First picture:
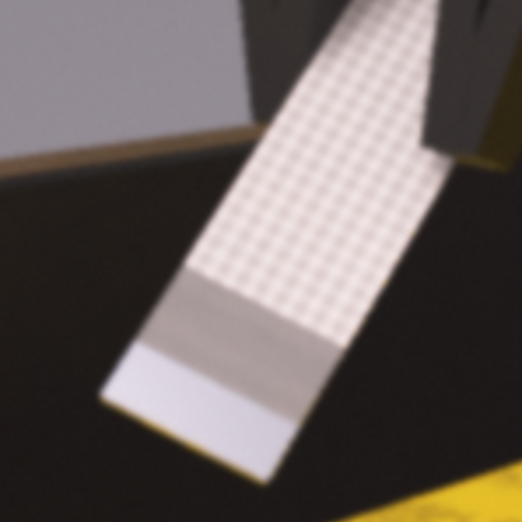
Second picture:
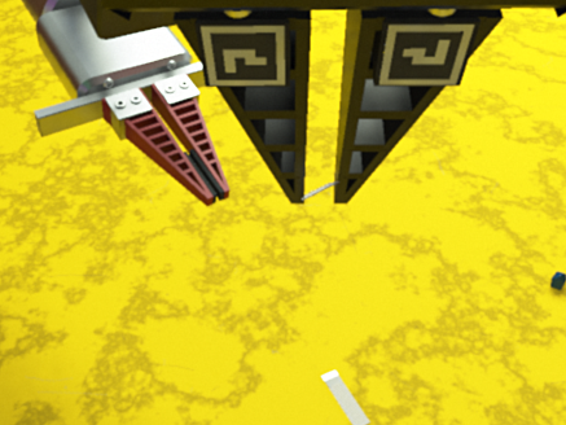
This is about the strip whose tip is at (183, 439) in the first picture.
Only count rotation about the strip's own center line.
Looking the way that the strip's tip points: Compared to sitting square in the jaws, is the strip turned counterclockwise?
yes
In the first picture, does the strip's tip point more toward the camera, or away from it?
toward
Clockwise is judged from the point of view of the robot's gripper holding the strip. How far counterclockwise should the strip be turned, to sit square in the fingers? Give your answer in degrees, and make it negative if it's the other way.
-27
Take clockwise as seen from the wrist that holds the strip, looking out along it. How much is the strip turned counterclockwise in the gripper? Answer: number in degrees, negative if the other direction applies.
27
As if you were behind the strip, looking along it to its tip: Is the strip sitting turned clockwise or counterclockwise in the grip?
counterclockwise
